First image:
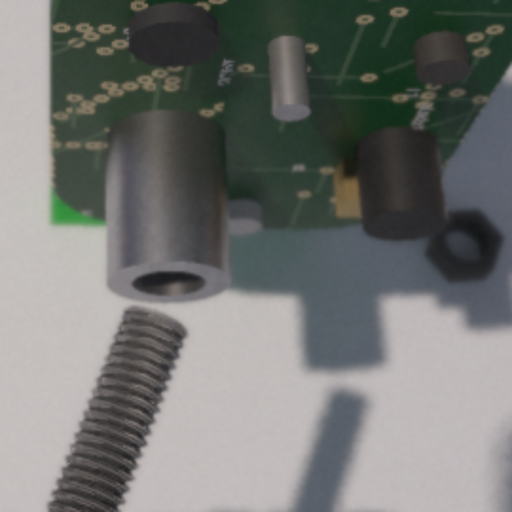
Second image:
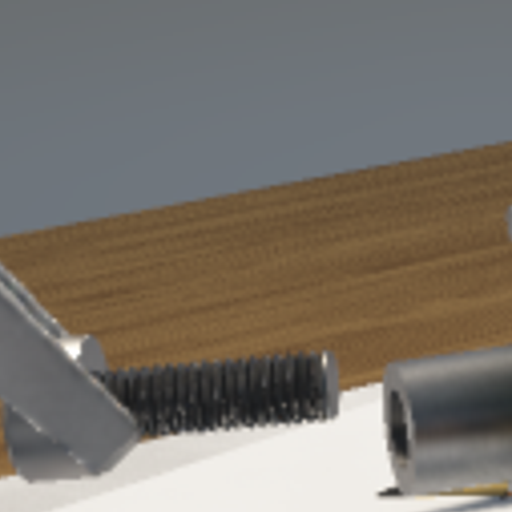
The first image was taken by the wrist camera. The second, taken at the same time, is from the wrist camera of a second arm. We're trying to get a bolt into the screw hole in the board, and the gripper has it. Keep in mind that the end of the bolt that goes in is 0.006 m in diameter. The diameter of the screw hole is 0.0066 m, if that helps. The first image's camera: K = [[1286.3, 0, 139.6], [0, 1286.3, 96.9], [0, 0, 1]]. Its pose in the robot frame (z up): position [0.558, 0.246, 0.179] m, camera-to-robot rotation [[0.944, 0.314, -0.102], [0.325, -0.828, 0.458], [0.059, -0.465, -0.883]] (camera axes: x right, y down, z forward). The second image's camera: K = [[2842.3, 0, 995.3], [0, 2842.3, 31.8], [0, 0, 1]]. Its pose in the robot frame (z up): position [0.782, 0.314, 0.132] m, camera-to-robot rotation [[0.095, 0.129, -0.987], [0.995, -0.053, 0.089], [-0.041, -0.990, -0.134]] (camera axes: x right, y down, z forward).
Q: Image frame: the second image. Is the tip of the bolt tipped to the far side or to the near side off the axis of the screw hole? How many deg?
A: near side, 21°

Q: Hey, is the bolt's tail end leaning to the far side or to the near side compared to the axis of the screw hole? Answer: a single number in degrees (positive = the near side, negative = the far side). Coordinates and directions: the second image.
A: -21

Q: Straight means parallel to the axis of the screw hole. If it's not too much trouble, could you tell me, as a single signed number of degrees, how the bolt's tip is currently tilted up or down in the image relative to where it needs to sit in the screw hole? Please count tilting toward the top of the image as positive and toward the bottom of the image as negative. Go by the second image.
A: -4°

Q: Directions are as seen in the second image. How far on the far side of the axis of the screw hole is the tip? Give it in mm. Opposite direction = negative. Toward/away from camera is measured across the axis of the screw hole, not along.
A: 0

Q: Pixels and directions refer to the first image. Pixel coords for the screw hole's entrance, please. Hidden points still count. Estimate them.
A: [168, 283]

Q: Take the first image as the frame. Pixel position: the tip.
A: [156, 320]

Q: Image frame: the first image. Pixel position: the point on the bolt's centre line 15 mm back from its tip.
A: [90, 493]

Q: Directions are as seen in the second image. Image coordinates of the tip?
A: [333, 385]

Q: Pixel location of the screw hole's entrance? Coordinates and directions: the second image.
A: [398, 429]

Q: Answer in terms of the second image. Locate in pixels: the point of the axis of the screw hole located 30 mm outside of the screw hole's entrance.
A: [11, 488]

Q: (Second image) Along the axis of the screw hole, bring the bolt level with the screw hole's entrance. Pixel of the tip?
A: [391, 377]

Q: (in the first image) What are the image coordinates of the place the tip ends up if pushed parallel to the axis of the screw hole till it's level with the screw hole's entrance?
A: [155, 267]

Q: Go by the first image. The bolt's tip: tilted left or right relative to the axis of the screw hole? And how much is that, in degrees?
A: right, 21°

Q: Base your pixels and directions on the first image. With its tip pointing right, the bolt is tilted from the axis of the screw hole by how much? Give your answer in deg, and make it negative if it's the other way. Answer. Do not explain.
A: 21
